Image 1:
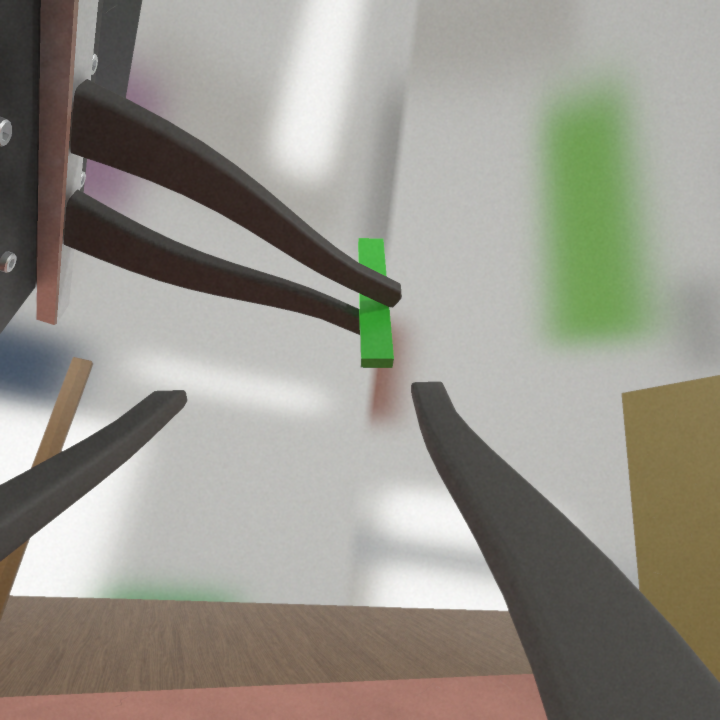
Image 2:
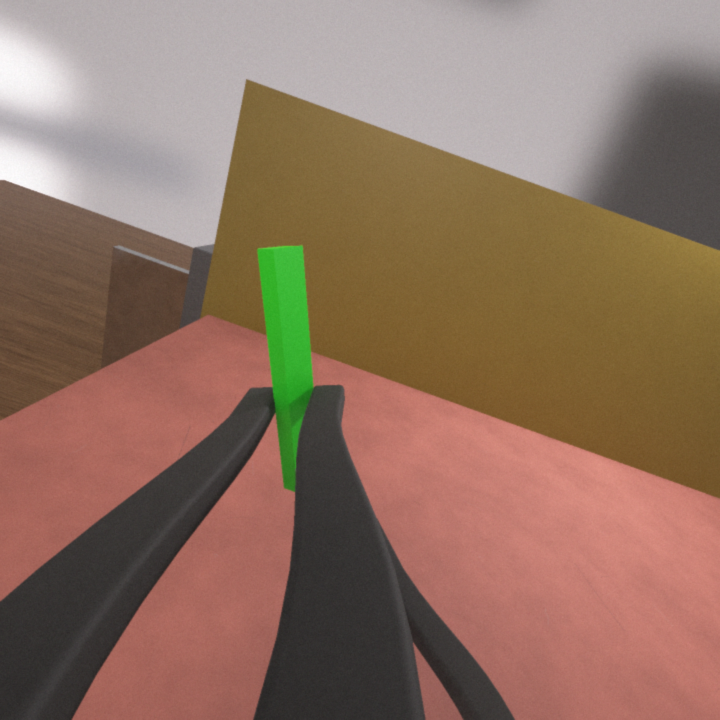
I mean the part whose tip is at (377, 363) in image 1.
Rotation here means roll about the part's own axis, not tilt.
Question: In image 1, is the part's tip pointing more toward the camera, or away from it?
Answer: Toward
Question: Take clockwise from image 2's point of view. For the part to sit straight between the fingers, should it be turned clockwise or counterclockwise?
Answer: Counterclockwise
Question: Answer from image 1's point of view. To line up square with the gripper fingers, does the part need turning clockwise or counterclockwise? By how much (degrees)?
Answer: Clockwise, 29.2°
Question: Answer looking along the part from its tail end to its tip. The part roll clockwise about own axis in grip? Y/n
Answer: Yes
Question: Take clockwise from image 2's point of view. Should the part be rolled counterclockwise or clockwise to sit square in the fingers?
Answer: Counterclockwise
